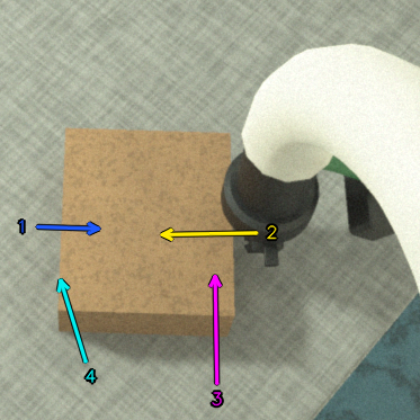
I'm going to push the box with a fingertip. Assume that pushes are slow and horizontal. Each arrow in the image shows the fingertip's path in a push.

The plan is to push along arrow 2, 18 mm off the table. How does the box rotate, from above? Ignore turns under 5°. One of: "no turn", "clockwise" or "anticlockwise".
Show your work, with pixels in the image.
The push goes from [256, 233] to [162, 234].
In the image, it goes mostly left.
The center of mass is at [145, 231]. Projected to the push's height, it's at [144, 235].
The push's line passes through the center of mass.
Pushing left, through the center of mass, slides it with almost no turn.
Answer: no turn
